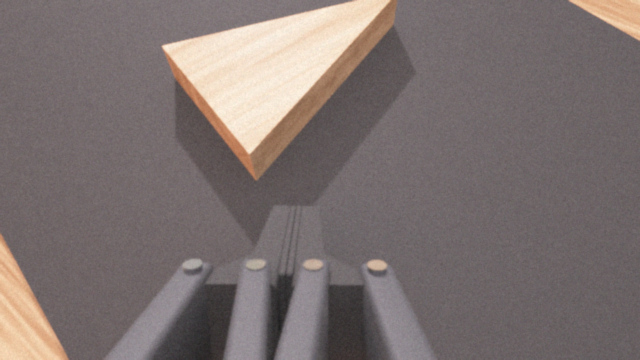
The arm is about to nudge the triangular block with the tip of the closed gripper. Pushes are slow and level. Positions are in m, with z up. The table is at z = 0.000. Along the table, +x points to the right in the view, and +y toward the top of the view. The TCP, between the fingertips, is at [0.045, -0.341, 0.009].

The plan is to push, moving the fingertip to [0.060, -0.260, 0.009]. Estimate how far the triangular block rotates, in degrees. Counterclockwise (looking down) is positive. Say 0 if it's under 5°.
14

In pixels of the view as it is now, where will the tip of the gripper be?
[335, 61]
